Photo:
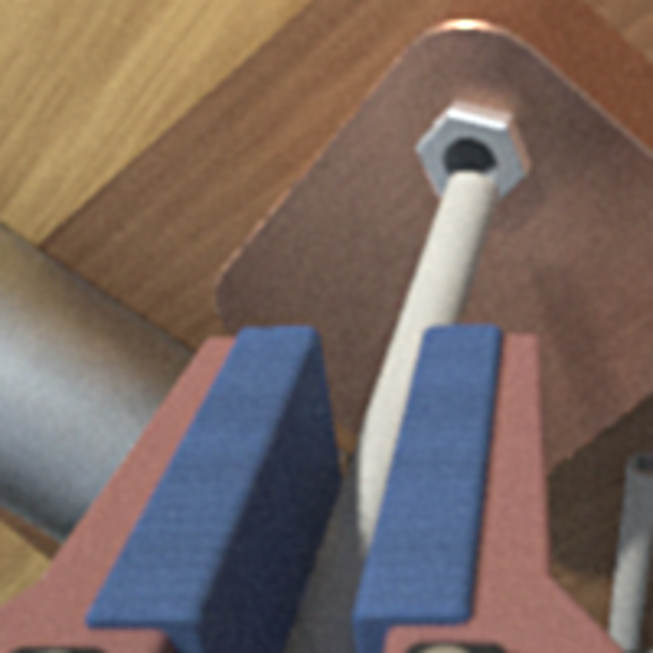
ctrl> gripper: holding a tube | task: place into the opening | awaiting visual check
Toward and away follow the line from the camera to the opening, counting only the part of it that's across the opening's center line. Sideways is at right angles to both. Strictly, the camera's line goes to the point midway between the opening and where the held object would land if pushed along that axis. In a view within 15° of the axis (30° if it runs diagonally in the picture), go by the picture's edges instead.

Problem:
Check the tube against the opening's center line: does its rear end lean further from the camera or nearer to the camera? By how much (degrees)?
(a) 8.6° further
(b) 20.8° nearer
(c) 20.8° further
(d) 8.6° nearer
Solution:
c
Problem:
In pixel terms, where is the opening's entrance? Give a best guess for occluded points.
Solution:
(469, 162)
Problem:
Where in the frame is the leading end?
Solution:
(474, 189)
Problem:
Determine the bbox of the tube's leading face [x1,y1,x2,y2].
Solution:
[448, 172, 500, 206]
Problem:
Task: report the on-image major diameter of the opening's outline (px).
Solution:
57
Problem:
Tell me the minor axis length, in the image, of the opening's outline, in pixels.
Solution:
48
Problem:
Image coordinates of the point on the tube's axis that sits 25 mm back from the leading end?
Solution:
(418, 361)
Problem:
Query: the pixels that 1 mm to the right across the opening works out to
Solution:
7.4
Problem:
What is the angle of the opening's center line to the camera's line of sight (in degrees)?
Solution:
31.2
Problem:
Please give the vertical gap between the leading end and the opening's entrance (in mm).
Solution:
7.3
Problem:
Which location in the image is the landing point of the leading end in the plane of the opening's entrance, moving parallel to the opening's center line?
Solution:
(488, 164)
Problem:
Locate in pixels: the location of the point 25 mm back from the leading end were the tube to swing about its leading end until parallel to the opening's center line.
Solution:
(411, 300)
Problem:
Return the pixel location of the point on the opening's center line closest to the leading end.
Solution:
(454, 188)
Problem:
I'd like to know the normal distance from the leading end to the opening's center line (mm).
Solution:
2.6
